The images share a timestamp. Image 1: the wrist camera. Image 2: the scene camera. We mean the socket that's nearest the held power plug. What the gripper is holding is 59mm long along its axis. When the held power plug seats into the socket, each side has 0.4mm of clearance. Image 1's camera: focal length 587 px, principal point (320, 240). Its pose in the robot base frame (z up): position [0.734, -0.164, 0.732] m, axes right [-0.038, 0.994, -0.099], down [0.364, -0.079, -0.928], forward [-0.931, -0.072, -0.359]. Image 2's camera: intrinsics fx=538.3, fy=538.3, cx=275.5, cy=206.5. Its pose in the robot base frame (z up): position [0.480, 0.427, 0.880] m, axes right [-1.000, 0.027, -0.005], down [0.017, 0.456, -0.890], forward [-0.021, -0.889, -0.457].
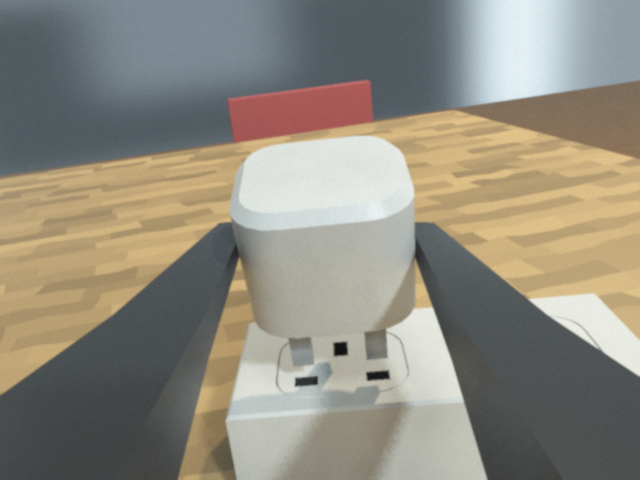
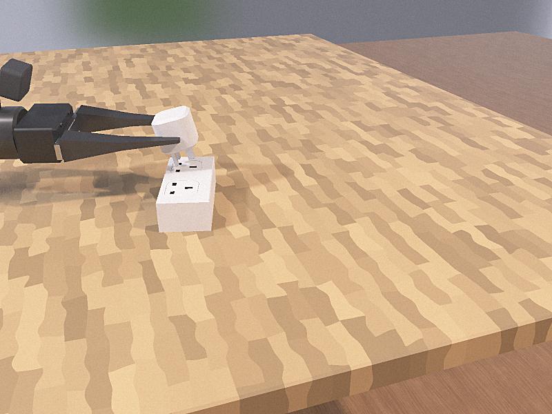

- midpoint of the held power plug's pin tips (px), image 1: (338, 336)
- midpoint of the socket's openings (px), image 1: (341, 361)
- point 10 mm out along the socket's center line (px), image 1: (338, 334)
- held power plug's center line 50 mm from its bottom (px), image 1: (322, 200)
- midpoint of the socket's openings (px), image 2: (186, 167)
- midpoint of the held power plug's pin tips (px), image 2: (186, 160)
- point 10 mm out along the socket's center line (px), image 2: (186, 159)
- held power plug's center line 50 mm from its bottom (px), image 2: (172, 120)
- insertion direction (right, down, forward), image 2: [0.01, 0.89, 0.46]
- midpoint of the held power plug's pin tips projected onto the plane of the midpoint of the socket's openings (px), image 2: (186, 167)
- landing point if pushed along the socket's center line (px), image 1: (341, 361)

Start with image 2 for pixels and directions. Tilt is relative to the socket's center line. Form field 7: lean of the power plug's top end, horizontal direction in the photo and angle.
Left, 13°
